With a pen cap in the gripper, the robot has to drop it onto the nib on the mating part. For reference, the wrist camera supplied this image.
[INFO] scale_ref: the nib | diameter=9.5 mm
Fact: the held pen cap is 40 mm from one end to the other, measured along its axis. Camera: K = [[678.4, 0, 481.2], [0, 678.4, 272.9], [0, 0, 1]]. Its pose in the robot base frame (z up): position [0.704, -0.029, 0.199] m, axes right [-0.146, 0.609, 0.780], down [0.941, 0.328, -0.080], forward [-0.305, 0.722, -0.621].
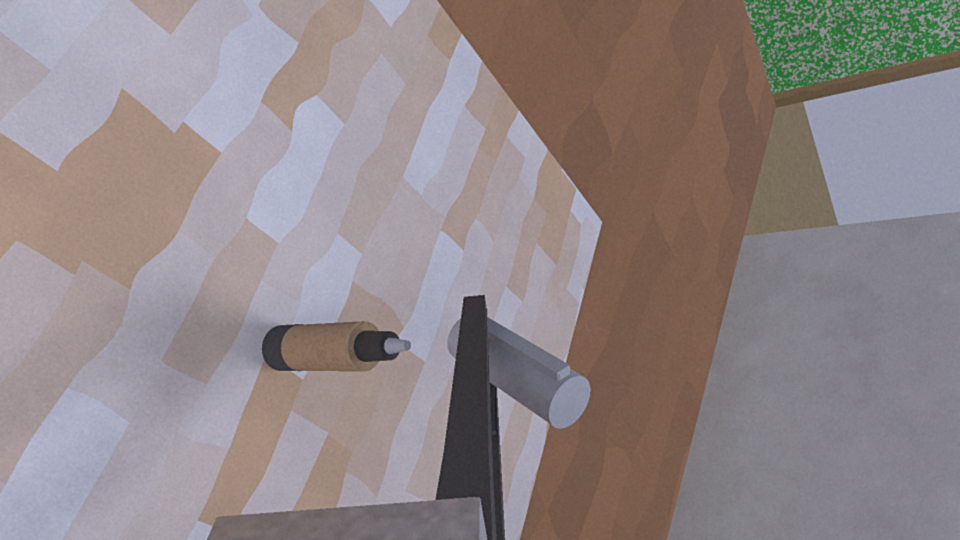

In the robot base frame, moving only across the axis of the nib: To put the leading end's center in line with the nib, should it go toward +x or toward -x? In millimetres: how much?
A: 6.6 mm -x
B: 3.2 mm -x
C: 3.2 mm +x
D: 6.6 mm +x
C

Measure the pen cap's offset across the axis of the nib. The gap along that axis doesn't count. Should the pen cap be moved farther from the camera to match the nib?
No

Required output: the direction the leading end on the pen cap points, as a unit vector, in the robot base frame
[-0.43, 0.04, -0.90]
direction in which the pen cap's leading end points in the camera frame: [-0.62, -0.32, 0.72]

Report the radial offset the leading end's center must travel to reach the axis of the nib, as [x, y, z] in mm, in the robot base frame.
[3.2, -3.3, 0.0]

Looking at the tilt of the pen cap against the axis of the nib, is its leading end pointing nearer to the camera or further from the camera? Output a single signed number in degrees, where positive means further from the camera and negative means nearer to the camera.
+9
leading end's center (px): (466,336)
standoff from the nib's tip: 18.6 mm
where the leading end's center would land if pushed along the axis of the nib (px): (417,337)
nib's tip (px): (407,345)
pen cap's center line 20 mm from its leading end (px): (514,366)
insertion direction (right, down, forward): [-0.78, 0.08, 0.62]
